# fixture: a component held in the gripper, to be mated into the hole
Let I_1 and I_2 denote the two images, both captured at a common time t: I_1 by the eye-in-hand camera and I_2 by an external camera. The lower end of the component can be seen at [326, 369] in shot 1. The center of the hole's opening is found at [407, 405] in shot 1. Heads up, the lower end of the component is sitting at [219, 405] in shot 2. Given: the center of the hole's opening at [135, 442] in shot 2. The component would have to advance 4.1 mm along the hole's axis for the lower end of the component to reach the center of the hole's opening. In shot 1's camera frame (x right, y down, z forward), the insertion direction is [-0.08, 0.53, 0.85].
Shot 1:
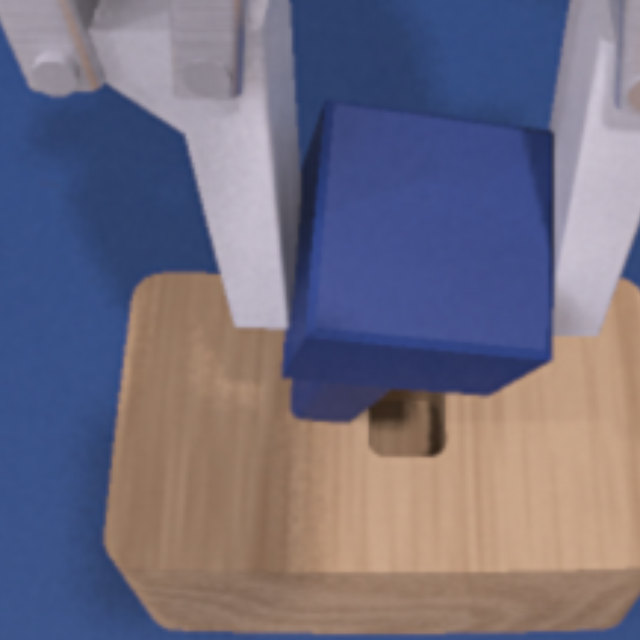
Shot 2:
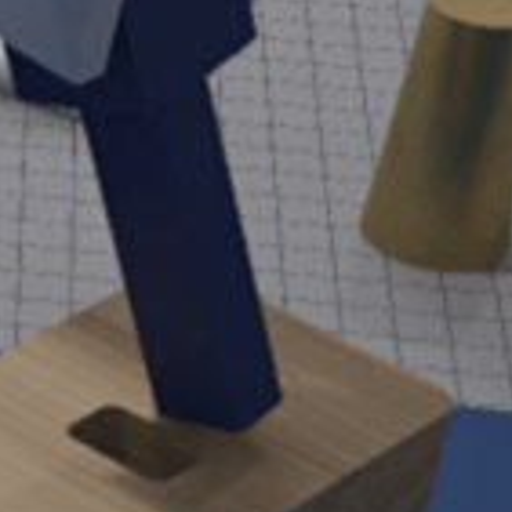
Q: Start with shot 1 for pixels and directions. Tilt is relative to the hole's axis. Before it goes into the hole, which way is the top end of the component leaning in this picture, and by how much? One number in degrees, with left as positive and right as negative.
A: -10°

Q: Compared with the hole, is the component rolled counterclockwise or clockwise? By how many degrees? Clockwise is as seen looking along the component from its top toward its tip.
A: clockwise, 1 deg

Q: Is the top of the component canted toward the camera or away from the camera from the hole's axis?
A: toward

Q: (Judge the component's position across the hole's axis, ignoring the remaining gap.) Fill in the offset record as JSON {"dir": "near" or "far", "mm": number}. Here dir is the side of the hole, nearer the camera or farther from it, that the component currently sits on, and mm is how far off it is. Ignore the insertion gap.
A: {"dir": "far", "mm": 6.1}

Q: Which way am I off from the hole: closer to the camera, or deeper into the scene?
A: Deeper into the scene.
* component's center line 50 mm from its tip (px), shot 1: [371, 312]
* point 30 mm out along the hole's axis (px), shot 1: [410, 328]
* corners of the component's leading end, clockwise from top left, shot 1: [296, 314], [363, 321], [356, 424], [288, 418]
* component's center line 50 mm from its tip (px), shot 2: [158, 155]
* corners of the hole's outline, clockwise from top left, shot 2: [58, 431], [111, 401], [212, 454], [159, 486]
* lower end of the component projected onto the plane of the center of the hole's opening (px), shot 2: [215, 424]
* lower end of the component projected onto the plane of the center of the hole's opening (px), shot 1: [327, 379]

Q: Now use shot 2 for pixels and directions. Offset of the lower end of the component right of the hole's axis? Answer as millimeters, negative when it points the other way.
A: 13.0

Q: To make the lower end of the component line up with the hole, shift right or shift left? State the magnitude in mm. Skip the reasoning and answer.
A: left, 13.0 mm
